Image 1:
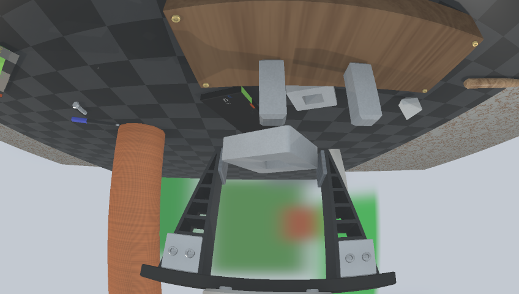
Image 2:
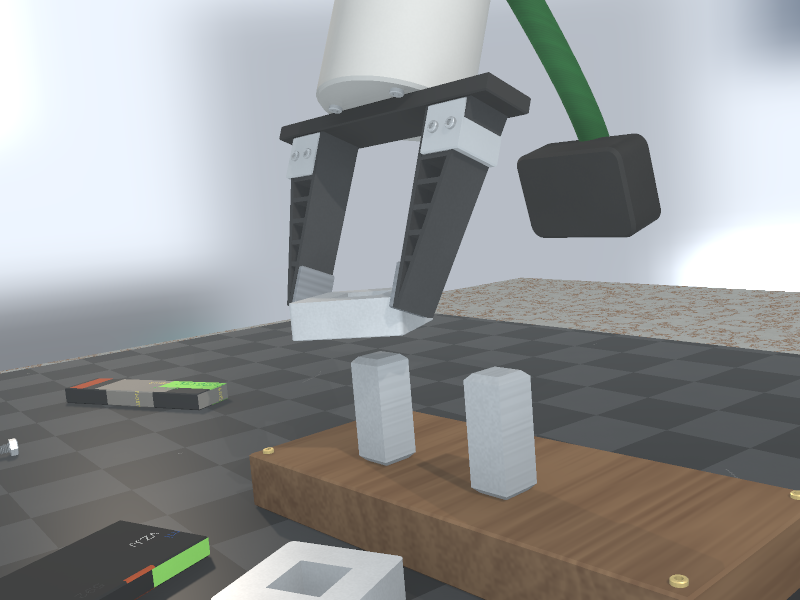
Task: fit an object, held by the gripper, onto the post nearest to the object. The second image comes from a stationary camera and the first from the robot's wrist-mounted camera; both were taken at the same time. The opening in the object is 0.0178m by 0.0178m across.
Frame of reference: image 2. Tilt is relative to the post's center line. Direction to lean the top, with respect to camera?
Toward the camera.
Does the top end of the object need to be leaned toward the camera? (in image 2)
Yes
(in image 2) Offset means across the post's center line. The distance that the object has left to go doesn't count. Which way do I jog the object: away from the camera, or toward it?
away
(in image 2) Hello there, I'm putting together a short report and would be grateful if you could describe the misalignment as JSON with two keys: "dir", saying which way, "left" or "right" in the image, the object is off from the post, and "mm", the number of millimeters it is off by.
{"dir": "left", "mm": 3.9}
